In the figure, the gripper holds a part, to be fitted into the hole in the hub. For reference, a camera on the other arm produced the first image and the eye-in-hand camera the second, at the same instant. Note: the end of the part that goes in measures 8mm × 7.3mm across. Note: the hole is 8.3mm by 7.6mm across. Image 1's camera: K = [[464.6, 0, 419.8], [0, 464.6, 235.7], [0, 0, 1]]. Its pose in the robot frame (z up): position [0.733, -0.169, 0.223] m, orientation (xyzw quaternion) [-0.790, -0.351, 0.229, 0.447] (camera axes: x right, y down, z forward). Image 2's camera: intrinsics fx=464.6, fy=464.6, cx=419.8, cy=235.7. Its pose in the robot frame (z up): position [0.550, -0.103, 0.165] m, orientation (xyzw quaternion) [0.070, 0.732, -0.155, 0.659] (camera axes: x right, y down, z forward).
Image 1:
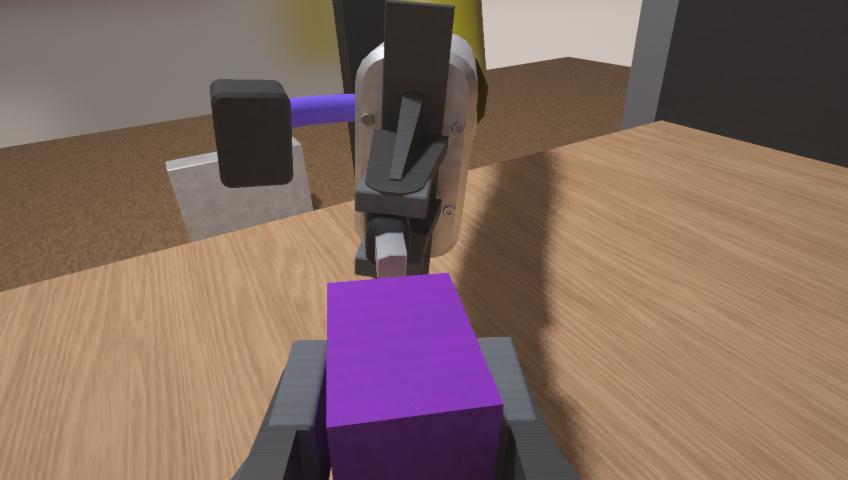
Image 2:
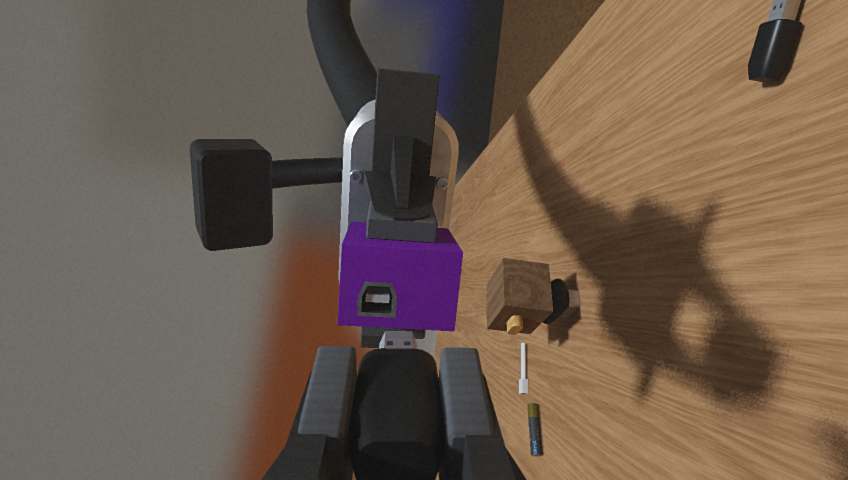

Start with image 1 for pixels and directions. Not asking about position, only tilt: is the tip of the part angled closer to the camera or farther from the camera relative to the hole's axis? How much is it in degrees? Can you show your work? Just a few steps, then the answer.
Tip at (392, 268)
20 mm back along its center line: (386, 230)
If it were straight, that would be at (383, 232)
The difference has a component of 1.2 px closer to the camera
At about 3.04 px/mm, that's 1.2 / 3.04 = 0.4 mm
Its tail end leans asin(0.4 / 20) = 1° that way, so its tip points farther from the camera
Answer: 1° farther

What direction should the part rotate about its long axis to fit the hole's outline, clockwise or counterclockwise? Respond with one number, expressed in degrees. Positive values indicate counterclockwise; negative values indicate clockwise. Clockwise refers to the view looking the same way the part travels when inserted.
-3

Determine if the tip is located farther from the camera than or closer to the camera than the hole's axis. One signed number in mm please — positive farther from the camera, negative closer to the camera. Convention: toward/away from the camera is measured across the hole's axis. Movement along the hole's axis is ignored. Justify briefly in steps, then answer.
Image 1: tip at (392, 268), hole at (407, 319)
Image 2: tip at (398, 346), hole at (377, 299)
Let g be the gap along the axis, d the offset away from image 1's camera, and s the offset to the right in image 1
s ≈ -0.7 mm
In image 1 it looks 13.3 mm out along the axis: 0.63 g - 0.78 d = 13.3
In image 2 it looks 5.0 mm across the axis (right is positive): 0.98 d - 0.18 s = 5.0
Solving: g = 27.3 mm, d = 5.0 mm
Answer: +5.0

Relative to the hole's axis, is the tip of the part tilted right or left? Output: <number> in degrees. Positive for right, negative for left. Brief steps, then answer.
Tip at (392, 268)
20 mm back along its center line: (386, 230)
If it were straight, that would be at (383, 232)
The difference has a component of 3.0 px right
At about 3.45 px/mm, that's 3.0 / 3.45 = 0.9 mm
Its tail end leans asin(0.9 / 20) = 3° that way, so its tip points left
Answer: -3
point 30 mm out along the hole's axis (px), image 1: (389, 245)
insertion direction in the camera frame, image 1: [0.17, 0.47, -0.87]
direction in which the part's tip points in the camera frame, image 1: [0.13, 0.49, -0.86]
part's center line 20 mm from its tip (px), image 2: (397, 402)
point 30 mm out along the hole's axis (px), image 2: (374, 350)
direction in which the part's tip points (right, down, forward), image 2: [-0.04, -0.25, 0.97]
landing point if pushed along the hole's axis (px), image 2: (396, 301)
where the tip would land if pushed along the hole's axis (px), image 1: (407, 339)
